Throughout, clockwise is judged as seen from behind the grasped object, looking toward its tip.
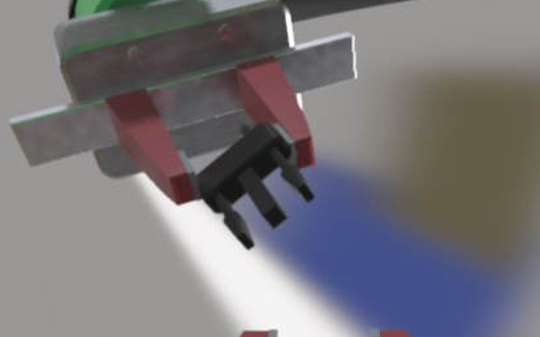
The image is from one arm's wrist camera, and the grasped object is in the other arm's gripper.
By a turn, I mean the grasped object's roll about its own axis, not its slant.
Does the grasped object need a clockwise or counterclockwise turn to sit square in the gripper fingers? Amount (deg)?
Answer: Counterclockwise, 25°
